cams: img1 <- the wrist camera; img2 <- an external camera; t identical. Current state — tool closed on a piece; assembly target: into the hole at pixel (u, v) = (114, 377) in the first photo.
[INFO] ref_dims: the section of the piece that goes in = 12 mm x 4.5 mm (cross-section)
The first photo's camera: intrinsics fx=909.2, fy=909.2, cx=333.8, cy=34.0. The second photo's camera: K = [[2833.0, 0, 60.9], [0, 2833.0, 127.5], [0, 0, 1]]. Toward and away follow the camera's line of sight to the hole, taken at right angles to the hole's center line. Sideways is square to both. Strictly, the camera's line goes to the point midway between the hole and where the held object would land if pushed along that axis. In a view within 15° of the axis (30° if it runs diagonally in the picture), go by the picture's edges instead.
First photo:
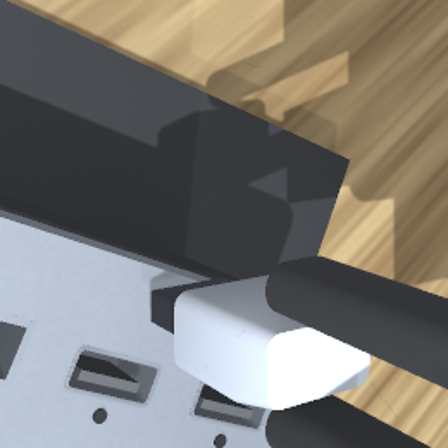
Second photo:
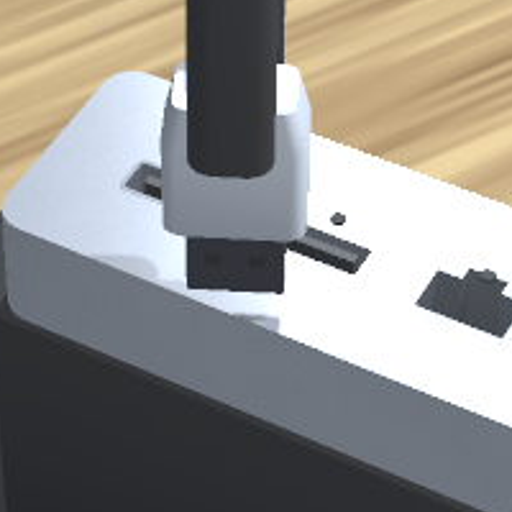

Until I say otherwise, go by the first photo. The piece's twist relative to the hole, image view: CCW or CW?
CCW

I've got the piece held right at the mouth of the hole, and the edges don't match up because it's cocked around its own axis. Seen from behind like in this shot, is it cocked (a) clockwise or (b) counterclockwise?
b

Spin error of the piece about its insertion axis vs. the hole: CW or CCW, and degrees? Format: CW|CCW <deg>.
CCW 24

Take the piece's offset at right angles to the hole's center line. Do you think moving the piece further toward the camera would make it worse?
No

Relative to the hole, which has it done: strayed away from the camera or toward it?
away

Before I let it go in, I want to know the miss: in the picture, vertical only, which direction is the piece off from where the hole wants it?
Up

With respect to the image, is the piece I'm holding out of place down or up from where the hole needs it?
up
